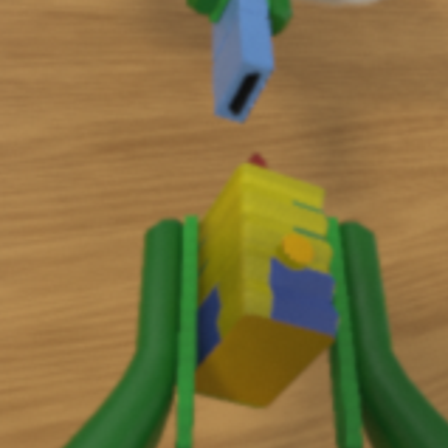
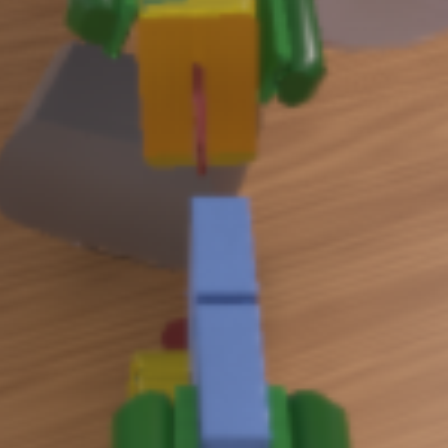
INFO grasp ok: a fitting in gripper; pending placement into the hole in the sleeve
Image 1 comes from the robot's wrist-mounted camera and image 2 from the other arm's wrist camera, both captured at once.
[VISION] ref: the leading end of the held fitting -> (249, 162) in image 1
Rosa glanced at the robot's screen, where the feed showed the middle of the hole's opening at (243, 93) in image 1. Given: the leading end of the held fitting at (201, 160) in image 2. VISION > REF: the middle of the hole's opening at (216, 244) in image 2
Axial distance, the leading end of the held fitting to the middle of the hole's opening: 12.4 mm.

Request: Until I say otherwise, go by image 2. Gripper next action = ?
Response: Turn the fitting 3° anticlockwise, as seen from its rear end. Move the fitting 0.0008 m to the right and 0.0009 m toward the viewer. Then push it straight in.
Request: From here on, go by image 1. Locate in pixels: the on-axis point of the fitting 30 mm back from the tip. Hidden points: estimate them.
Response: (255, 360)
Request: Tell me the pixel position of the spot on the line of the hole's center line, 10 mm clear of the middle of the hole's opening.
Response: (246, 142)
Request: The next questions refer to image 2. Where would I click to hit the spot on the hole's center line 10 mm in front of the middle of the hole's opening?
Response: (211, 168)
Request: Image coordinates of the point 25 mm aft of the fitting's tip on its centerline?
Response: (195, 13)
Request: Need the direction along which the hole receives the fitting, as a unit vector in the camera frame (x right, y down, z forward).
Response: [0.00, 0.64, -0.76]
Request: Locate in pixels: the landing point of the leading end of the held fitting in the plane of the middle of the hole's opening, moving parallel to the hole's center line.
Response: (207, 253)
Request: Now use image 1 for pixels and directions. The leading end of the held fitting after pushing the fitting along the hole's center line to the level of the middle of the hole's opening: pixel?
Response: (245, 100)
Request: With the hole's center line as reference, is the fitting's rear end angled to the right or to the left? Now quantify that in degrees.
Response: left, 1°
